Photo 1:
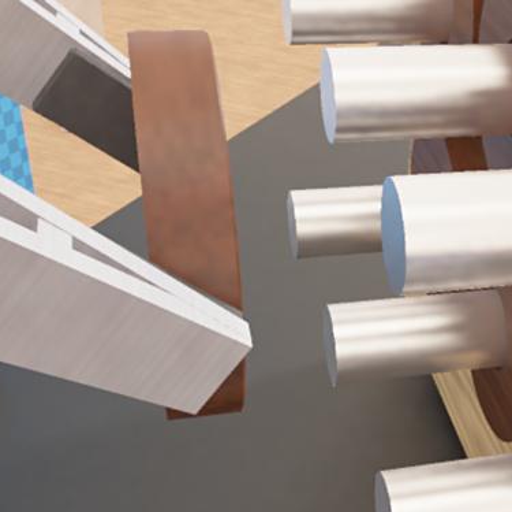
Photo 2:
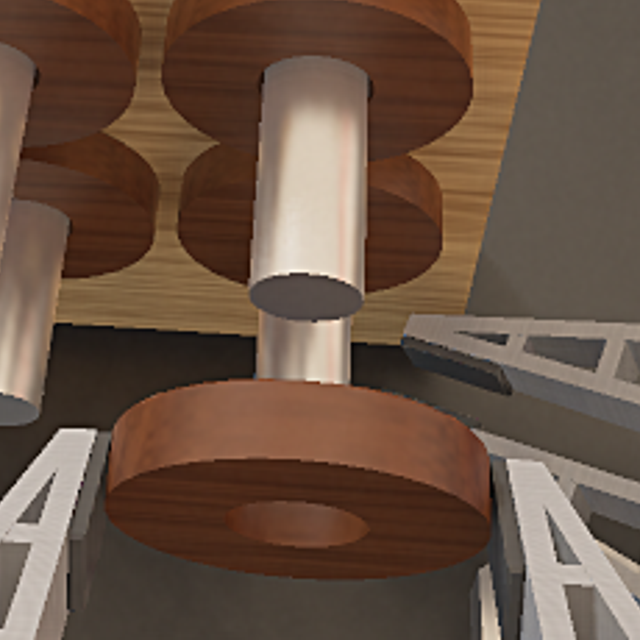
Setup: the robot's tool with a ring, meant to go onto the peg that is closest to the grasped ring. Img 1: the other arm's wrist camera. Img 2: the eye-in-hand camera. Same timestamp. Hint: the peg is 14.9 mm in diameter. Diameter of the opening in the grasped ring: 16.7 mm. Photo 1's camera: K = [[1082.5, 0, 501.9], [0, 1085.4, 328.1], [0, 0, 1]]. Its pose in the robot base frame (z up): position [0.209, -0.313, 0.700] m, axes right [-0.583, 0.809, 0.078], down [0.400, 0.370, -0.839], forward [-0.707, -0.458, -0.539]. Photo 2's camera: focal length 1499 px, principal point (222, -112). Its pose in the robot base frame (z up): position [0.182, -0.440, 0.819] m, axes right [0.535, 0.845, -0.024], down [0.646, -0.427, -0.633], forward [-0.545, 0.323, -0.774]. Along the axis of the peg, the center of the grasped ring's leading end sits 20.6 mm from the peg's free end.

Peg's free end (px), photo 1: (392, 236)
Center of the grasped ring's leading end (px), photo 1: (223, 224)
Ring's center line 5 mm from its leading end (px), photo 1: (180, 227)
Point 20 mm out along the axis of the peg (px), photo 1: (230, 248)
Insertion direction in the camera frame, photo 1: [0.95, -0.10, 0.29]
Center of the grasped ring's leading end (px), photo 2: (299, 450)
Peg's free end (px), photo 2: (306, 298)
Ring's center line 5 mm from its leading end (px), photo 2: (297, 493)
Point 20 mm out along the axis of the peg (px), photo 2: (298, 454)
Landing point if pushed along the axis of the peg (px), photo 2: (306, 287)
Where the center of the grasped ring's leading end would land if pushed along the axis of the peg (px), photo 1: (393, 213)

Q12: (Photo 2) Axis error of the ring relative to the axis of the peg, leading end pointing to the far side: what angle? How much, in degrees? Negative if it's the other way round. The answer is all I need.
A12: 0.0

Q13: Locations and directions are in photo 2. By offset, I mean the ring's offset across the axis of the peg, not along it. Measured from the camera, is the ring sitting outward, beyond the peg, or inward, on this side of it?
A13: Inward

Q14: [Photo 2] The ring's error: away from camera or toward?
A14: Toward the camera.
